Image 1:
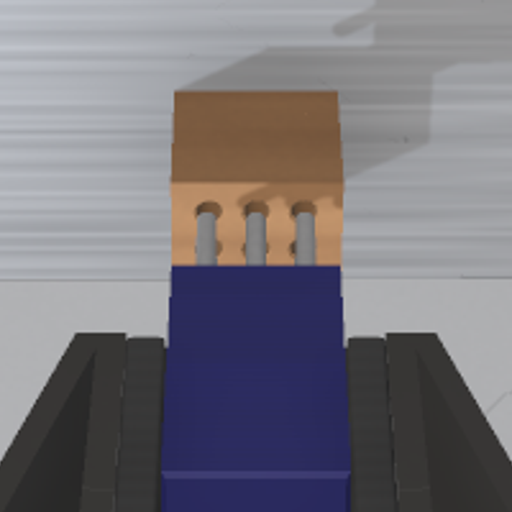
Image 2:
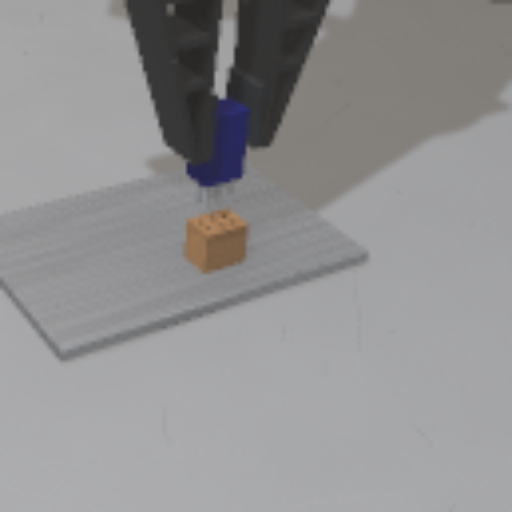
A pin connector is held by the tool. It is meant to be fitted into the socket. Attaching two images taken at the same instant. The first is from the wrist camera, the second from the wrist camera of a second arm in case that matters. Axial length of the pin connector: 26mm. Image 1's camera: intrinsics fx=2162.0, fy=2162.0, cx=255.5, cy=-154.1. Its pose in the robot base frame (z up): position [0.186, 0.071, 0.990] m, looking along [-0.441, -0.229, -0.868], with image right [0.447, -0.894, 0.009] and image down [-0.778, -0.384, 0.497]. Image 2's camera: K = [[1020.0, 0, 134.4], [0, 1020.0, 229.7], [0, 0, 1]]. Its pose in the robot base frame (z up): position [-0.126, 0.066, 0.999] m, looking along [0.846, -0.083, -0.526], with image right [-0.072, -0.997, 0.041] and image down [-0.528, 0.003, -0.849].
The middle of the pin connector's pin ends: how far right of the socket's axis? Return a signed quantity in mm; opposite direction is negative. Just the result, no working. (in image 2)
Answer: -1.9
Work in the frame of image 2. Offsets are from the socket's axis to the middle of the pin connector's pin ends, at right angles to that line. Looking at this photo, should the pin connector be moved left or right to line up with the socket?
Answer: It should be moved right.
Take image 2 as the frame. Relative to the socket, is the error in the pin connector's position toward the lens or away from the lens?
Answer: Away from the lens
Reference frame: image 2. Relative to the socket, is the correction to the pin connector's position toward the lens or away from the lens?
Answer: Toward the lens
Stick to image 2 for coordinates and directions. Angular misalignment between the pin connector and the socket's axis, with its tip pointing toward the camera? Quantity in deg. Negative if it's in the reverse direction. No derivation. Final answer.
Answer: -0.3
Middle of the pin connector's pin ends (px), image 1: (256, 238)
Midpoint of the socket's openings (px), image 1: (257, 231)
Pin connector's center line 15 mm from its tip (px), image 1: (256, 388)
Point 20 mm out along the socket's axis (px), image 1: (259, 428)
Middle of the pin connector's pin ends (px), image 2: (212, 202)
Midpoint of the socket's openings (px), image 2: (218, 222)
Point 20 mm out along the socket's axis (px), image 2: (225, 152)
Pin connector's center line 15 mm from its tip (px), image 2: (217, 149)
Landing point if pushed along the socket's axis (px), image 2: (211, 216)
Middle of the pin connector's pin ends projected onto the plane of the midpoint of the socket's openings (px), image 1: (255, 199)
